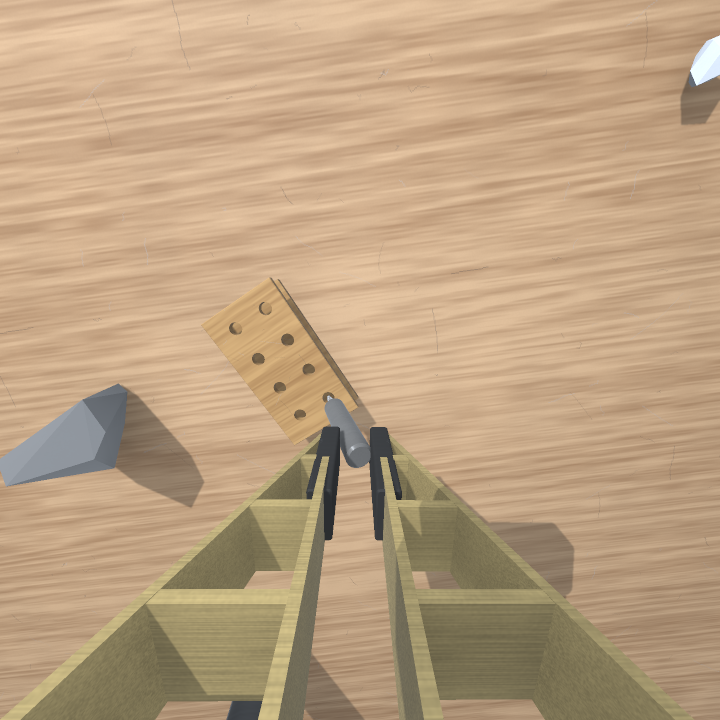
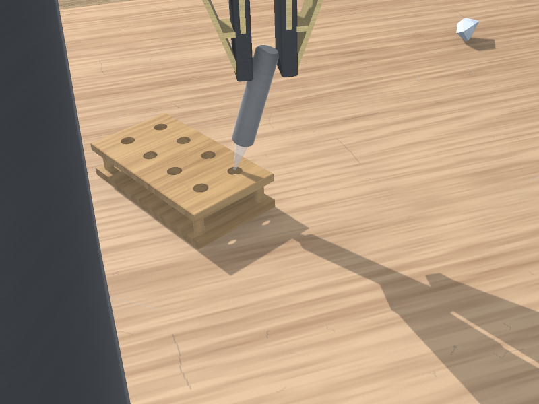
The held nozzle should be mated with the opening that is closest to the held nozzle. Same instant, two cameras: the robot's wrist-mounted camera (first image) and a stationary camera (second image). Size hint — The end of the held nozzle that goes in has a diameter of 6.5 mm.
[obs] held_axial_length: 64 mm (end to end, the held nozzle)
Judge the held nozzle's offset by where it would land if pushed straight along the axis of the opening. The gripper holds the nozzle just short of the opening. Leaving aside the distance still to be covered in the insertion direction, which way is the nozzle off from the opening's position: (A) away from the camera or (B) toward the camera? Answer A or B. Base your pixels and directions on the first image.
B
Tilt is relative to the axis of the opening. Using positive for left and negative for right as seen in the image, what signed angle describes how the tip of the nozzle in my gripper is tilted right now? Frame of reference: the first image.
16°
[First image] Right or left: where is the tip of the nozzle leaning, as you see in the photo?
left
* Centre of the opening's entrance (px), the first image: (328, 397)
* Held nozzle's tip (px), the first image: (328, 396)
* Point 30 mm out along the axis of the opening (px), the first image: (322, 419)
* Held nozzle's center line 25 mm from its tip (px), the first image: (337, 414)
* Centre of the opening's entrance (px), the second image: (234, 170)
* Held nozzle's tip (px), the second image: (234, 169)
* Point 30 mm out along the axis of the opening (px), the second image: (231, 116)
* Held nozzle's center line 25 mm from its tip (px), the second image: (247, 125)
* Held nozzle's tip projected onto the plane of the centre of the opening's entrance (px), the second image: (234, 169)
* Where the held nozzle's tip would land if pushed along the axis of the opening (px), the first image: (328, 396)
